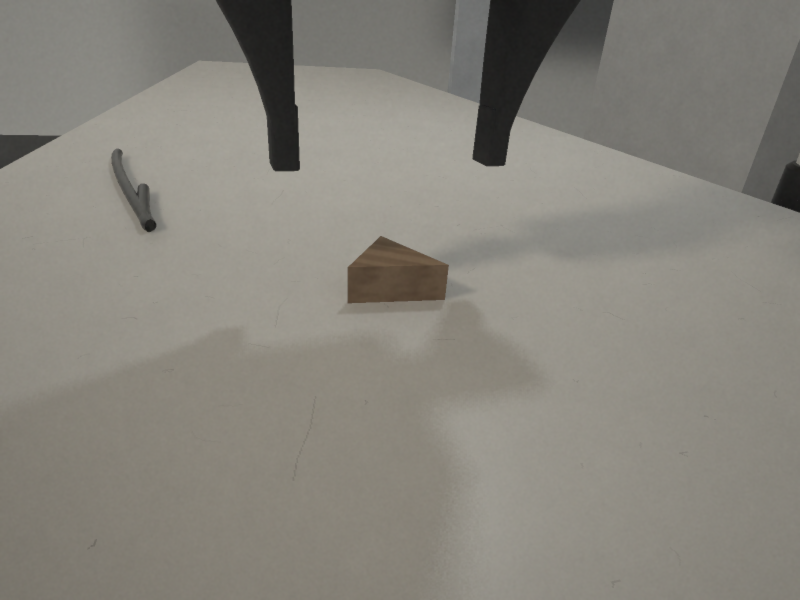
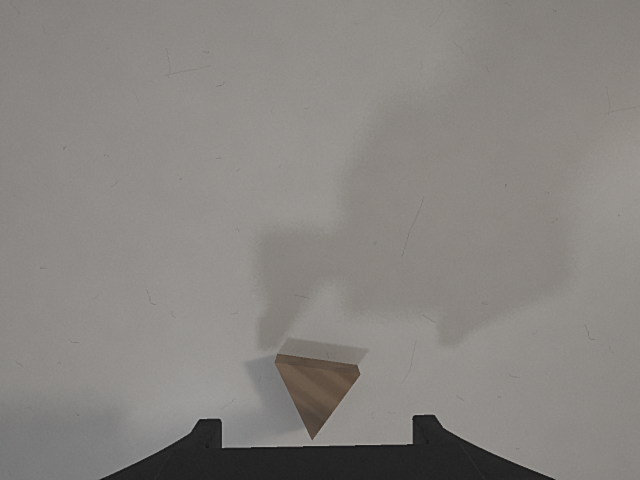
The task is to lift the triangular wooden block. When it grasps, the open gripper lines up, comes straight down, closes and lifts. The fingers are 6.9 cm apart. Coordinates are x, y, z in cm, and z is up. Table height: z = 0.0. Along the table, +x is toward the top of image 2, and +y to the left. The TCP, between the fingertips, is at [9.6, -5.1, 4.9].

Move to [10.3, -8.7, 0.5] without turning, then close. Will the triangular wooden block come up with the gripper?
No.

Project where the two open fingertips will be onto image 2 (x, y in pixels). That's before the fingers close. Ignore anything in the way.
[320, 376] and [469, 374]

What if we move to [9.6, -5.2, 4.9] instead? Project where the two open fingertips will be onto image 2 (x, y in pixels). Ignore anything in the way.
[226, 435] and [415, 431]

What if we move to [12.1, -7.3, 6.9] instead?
[280, 384] and [496, 381]

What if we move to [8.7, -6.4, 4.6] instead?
[258, 453] and [444, 449]

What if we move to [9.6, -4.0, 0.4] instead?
[220, 392] and [368, 389]

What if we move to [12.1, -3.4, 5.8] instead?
[167, 374] and [369, 370]
